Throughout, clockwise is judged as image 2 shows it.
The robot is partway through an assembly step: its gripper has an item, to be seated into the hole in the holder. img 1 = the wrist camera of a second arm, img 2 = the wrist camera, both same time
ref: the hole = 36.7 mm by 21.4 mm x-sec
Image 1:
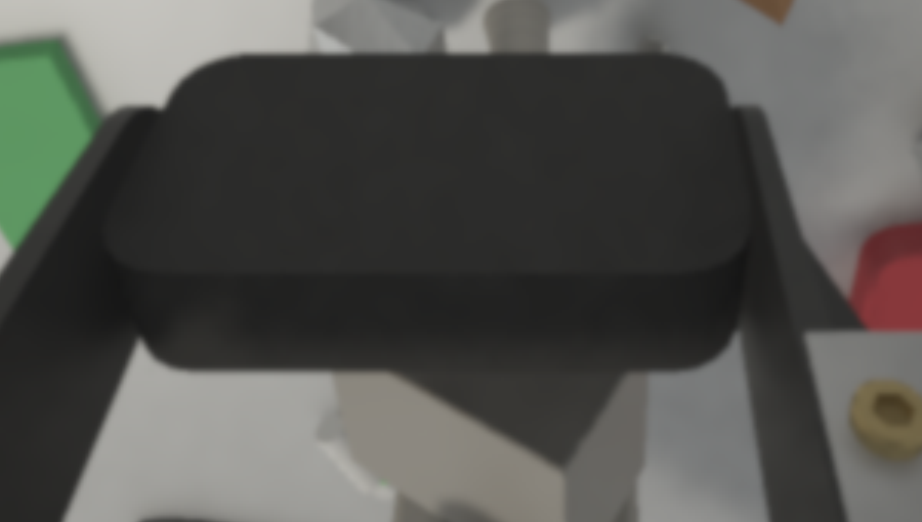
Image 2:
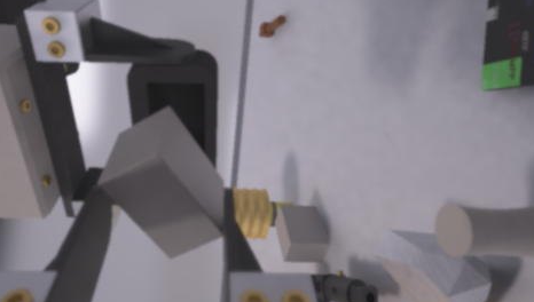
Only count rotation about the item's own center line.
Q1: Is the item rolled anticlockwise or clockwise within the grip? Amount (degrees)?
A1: anticlockwise, 32 degrees
